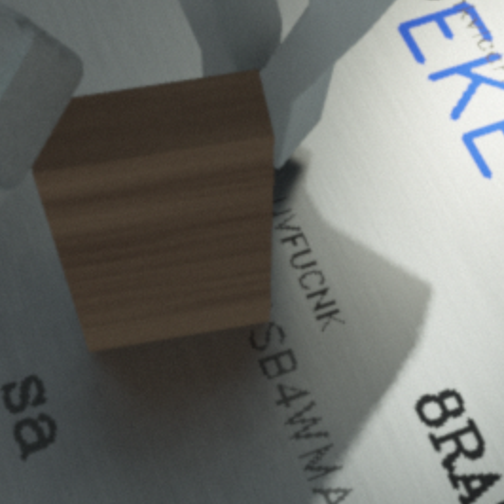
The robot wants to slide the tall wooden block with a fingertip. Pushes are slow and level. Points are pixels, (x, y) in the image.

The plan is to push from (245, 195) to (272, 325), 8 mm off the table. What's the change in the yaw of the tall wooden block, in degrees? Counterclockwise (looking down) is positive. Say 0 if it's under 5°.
-55
